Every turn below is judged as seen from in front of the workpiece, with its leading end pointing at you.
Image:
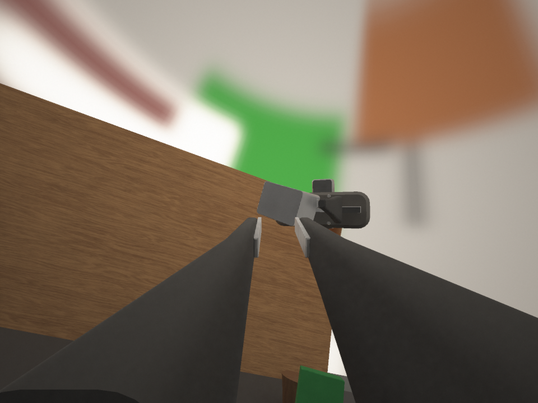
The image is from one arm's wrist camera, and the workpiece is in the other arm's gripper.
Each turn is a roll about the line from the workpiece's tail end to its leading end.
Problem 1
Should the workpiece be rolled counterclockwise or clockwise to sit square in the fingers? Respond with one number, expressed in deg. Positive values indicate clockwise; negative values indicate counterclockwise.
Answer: -17
